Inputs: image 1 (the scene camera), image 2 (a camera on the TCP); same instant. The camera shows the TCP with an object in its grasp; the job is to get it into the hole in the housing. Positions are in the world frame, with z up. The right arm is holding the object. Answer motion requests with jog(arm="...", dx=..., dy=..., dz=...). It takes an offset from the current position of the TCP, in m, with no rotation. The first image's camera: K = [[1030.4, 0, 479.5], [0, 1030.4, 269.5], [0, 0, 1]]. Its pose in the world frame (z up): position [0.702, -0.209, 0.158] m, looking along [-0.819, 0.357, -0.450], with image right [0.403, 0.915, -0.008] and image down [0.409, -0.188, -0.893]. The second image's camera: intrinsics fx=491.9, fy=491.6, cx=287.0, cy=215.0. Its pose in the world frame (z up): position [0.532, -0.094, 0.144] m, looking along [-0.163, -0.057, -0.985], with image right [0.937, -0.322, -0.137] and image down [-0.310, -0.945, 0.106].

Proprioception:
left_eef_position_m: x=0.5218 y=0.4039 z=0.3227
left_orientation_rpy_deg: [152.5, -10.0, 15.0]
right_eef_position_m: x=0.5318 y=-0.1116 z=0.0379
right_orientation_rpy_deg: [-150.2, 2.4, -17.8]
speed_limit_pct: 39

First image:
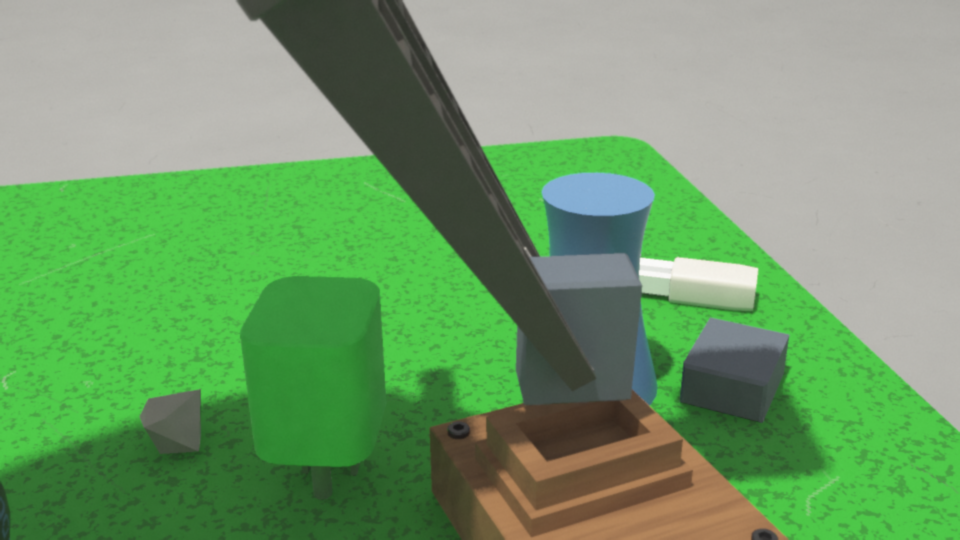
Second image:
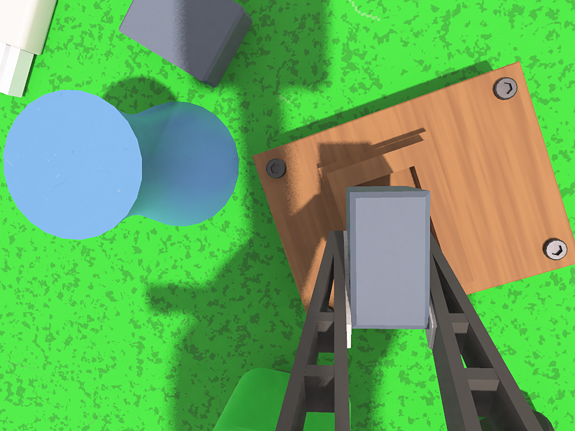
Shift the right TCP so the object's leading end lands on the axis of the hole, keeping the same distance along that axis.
jog(arm="right", dx=0.0062, dy=-0.0003, dz=0.0000)

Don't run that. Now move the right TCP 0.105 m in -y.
jog(arm="right", dx=0.0000, dy=-0.1050, dz=0.0000)
